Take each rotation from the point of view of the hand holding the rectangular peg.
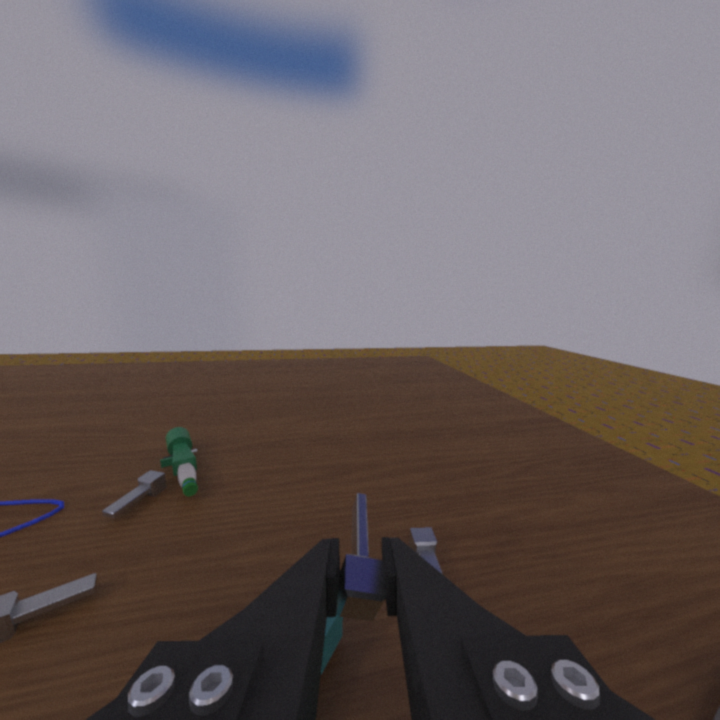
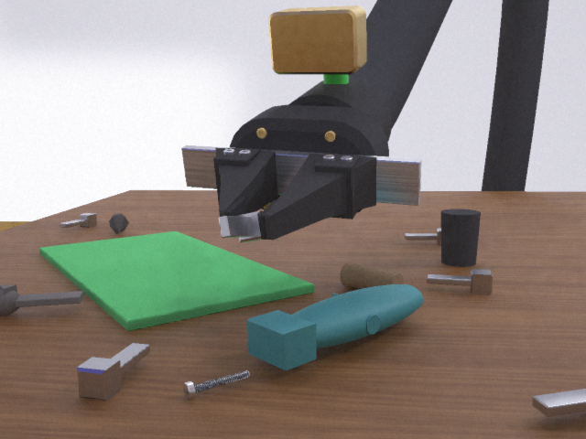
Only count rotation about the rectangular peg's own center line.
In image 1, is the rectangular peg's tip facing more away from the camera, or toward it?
away
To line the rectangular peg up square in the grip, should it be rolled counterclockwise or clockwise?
counterclockwise
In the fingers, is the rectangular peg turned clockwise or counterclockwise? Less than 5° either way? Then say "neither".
clockwise
